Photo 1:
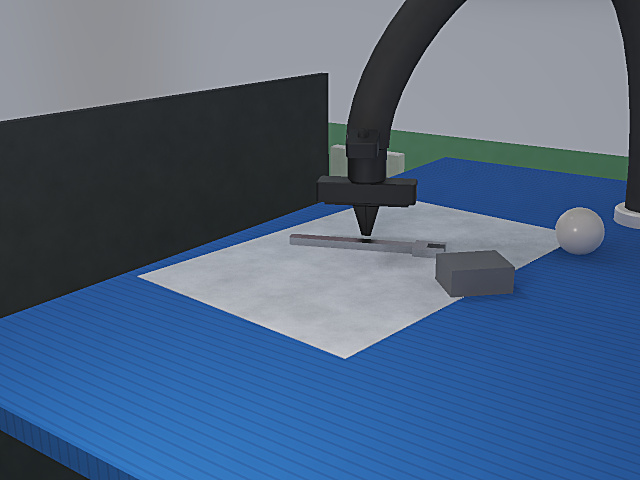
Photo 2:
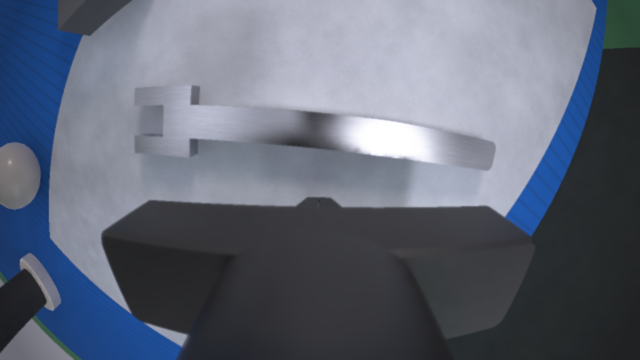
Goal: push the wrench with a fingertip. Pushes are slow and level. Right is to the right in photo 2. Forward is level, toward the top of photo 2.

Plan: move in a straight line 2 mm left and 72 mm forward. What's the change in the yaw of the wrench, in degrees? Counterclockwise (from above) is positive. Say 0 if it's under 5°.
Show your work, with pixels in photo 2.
The push goes from (318, 203) to (314, 67).
In photo 2, it goes mostly up.
The center of mass is at (293, 127).
The push's line passes right of the center of mass.
Pushing up, right of the center of mass, turns it counterclockwise.
Answer: 24

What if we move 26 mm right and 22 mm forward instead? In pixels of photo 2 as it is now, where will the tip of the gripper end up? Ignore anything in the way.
(367, 164)
